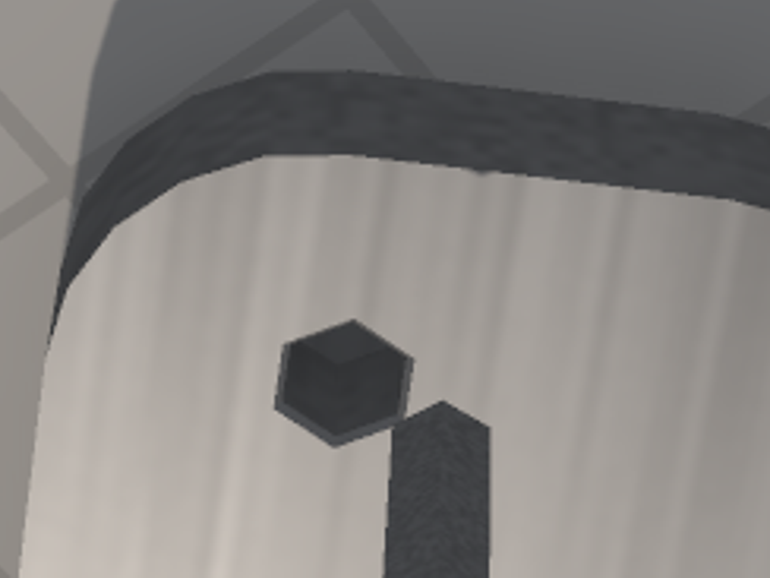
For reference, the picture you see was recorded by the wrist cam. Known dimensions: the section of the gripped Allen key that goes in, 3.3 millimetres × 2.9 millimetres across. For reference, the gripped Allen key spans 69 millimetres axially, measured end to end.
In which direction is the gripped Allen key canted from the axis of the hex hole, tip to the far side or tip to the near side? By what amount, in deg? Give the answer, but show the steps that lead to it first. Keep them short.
If it were straight, the gripped Allen key would be seen about 36° from end-on
It's seen about 29° from end-on
Its tail end leans 36 - 29 = 7° to the near side, so its tip points to the far side
Answer: Far side, 7 degrees
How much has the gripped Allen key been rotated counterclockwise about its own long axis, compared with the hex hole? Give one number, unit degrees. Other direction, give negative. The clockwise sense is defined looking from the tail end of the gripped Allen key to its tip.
7
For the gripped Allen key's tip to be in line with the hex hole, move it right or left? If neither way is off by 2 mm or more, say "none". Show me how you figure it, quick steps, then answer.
Tip at (441, 448), hex hole at (343, 383)
Gap along the axis ≈ 5.2 mm
Pushed straight in, it lands at (439, 345)
Its miss has a component of 95.4 px right
Scale that way ≈ 32.43 px/mm
Offset = 95.4 / 32.43 = 2.9 mm
Answer: Left
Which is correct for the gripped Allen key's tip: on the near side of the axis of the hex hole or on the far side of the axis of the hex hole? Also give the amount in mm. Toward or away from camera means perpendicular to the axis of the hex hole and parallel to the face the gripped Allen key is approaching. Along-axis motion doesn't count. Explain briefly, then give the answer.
Tip at (441, 448), hex hole at (343, 383)
Gap along the axis ≈ 5.2 mm
Pushed straight in, it lands at (439, 345)
Its miss has a component of 38.8 px to the near side
Scale that way ≈ 27.78 px/mm
Offset = 38.8 / 27.78 = 1.4 mm
Answer: Near side, 1.4 mm
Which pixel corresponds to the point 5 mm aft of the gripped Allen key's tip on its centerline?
(437, 539)
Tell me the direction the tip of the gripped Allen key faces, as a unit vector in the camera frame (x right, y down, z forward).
[0.01, -0.20, 0.98]
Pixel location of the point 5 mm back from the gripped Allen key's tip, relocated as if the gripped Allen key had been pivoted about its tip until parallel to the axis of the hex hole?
(442, 558)
